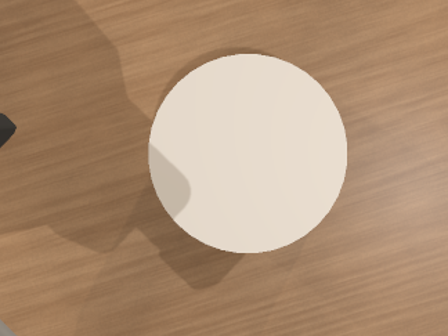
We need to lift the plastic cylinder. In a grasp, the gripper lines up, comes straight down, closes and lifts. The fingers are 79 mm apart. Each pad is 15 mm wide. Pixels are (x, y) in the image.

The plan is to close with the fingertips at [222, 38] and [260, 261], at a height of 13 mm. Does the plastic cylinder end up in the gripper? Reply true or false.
true
